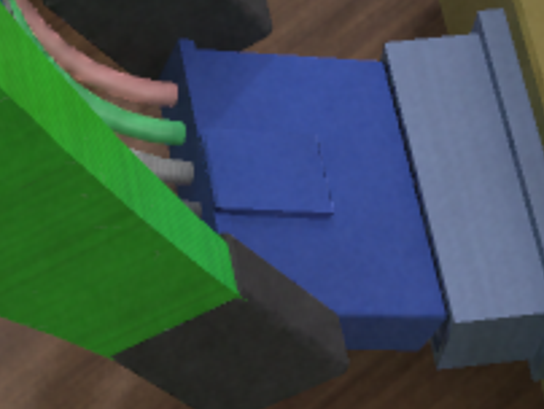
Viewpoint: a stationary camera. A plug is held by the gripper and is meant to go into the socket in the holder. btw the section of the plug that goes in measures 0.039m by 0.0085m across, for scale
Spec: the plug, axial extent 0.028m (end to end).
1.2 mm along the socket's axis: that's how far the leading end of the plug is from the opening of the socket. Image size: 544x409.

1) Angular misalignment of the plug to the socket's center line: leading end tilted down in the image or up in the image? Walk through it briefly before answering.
Leading end at [401, 203]
20 mm back along its center line: [255, 197]
If it were straight, that would be at [245, 220]
The difference has a component of 21.9 px up in the image
At about 8.06 px/mm, that's 21.9 / 8.06 = 2.7 mm
Its rear end leans asin(2.7 / 20) = 8° that way, so its leading end points down in the image
Answer: down
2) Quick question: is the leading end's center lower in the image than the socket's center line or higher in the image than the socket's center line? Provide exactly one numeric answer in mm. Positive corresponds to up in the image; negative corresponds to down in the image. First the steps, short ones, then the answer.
Leading end at [401, 203], socket at [410, 204]
Gap along the axis ≈ 1.2 mm
Pushed straight in, it lands at [410, 202]
Its miss has a component of 1.3 px up in the image
Scale that way ≈ 7.95 px/mm
Offset = 1.3 / 7.95 = 0.2 mm
Answer: 0.2
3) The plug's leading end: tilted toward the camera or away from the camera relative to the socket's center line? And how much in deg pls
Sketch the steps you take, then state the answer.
If it were straight, the plug would be seen about 75° from end-on
It's seen about 63° from end-on
Its rear end leans 75 - 63 = 12° toward the camera, so its leading end points away from the camera
Answer: 12 degrees away
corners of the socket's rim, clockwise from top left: [384, 57], [450, 319], [436, 355], [373, 99]
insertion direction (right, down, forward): [0.99, -0.11, 0.06]
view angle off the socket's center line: 75 degrees
